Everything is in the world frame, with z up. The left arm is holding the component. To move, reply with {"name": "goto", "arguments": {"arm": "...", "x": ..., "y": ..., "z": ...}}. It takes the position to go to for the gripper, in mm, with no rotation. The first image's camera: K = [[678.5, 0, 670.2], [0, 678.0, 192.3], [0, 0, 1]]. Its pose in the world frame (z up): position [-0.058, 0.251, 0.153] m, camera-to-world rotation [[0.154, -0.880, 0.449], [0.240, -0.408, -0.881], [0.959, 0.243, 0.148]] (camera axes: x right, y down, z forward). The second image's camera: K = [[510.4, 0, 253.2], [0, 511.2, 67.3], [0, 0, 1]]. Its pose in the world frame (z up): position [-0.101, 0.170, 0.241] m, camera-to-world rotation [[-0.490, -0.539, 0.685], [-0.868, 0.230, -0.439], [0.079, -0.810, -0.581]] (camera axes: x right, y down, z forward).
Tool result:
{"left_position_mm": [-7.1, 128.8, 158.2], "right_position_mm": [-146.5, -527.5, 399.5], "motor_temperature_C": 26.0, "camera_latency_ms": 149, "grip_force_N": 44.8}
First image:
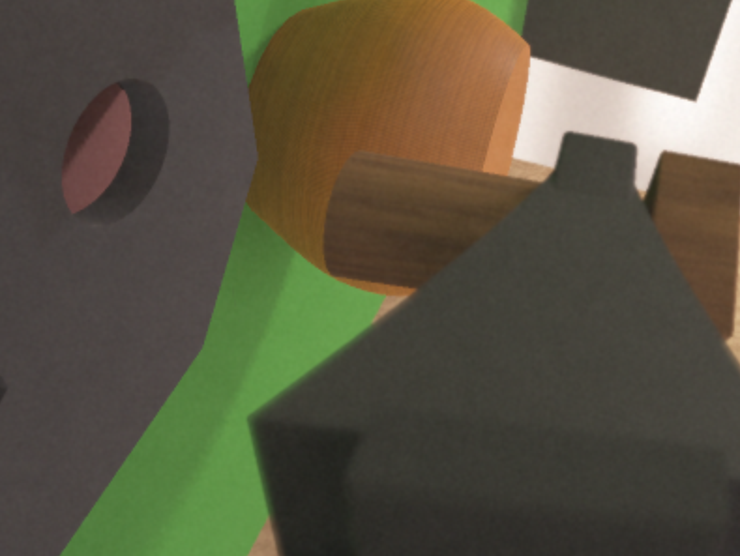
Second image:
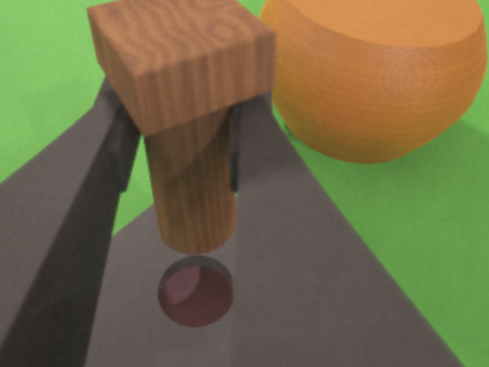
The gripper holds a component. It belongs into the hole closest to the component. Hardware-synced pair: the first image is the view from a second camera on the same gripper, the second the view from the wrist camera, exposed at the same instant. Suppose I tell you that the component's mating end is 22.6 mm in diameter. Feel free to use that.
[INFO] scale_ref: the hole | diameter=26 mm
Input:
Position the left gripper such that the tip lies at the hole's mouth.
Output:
{"name": "goto", "arguments": {"arm": "left", "x": -5.3, "y": 127.6, "z": 119.2}}
